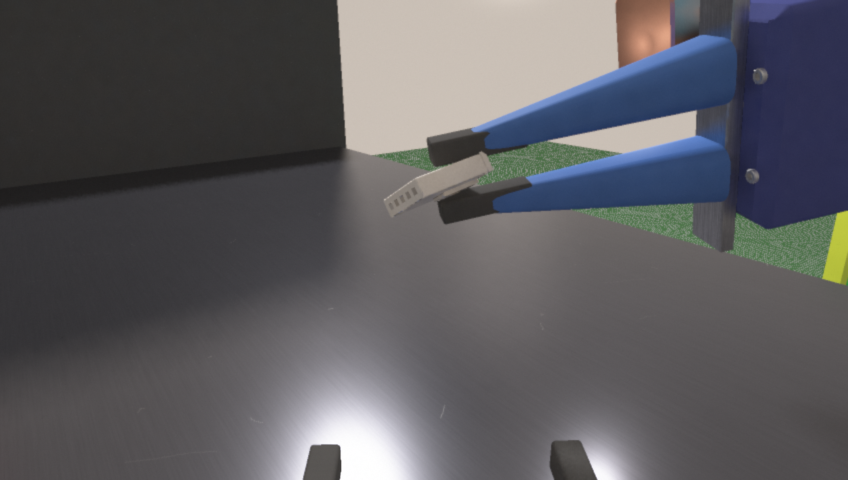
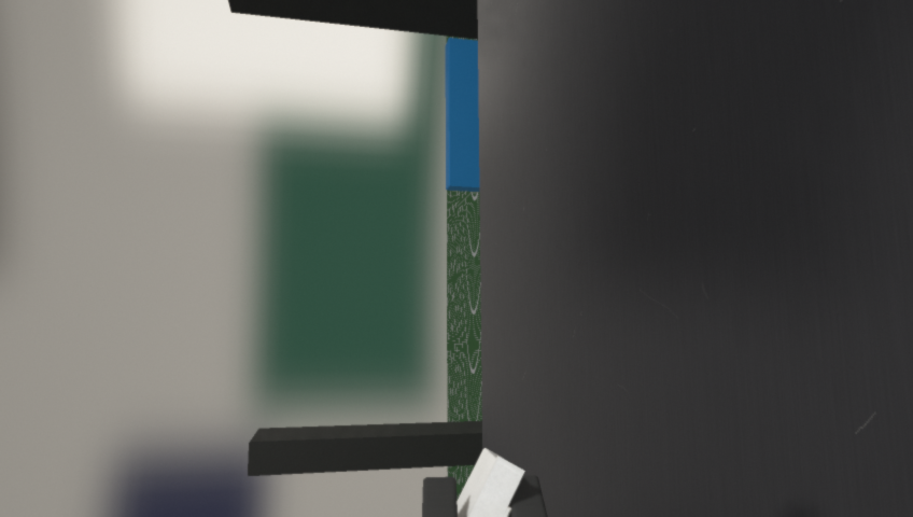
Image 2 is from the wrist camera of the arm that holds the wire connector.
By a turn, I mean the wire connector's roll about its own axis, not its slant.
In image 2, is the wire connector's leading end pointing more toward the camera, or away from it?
away

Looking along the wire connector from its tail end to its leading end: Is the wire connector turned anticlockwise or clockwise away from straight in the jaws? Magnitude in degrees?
29° clockwise

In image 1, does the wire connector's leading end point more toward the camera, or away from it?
toward

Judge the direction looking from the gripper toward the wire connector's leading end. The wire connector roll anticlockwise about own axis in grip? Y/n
no
